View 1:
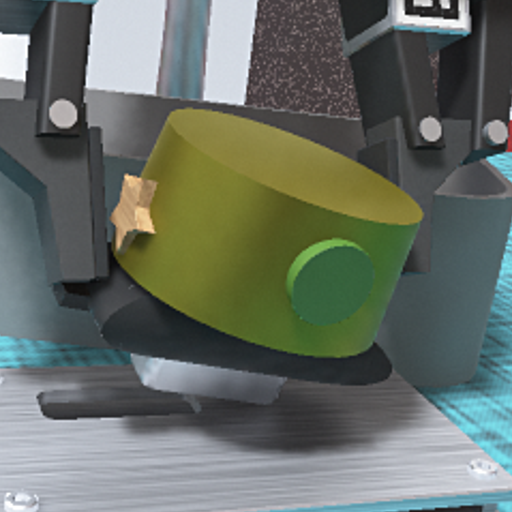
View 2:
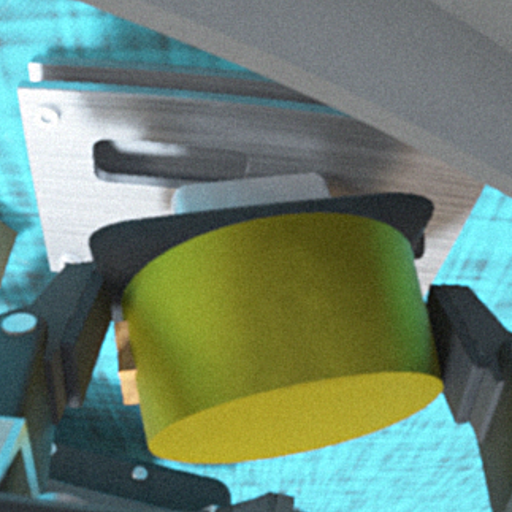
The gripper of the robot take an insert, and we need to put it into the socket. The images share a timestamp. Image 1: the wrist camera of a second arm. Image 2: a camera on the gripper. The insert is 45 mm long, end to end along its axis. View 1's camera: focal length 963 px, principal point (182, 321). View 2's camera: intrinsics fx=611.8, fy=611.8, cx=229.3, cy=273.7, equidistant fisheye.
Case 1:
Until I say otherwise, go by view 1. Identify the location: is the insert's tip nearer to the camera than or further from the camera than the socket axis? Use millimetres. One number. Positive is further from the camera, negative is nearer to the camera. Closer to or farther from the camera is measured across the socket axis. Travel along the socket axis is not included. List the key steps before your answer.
View 1: tip at (202, 382), socket at (119, 402)
View 2: tip at (247, 195), socket at (169, 166)
Let g be the gap along the axis, d the offset away from view 1's camera, and s the offset to the right in view 1
s ≈ 15.1 mm
In view 1 it looks 5.1 mm out along the axis: 0.89 g + 0.45 d - 0.02 s = 5.1
In view 2 it looks 2.8 mm out along the axis: 0.68 g - 0.71 d + 0.16 s = 2.8
Solving: g = 4.3 mm, d = 3.6 mm
Answer: +3.6
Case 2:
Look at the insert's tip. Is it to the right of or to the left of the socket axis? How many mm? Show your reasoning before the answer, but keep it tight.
Tip at (202, 382), socket at (119, 402)
Gap along the axis ≈ 4.3 mm
Pushed straight in, it lands at (200, 402)
Its miss has a component of 80.2 px to the right
Scale that way ≈ 5.32 px/mm
Offset = 80.2 / 5.32 = 15.1 mm
Answer: Right, 15.1 mm
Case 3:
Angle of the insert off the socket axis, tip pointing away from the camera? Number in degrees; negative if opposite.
+3
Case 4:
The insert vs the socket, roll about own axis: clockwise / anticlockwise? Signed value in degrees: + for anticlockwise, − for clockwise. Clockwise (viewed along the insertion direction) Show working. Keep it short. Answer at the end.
Across its tip, its midline runs from (136, 372) to (264, 391)
Matched to the socket, that would run from (135, 369) to (266, 393)
So it's rolled about 3° anticlockwise
Answer: +3
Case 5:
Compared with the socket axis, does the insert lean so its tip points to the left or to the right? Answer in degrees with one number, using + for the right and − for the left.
-14
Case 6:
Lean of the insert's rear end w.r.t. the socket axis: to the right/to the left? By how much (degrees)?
Right, 14 deg
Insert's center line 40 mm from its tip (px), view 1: (285, 190)
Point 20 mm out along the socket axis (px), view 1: (128, 302)
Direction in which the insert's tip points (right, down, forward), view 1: [-0.35, 0.85, 0.40]
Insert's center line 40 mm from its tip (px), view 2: (292, 396)
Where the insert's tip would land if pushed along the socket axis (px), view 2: (248, 179)
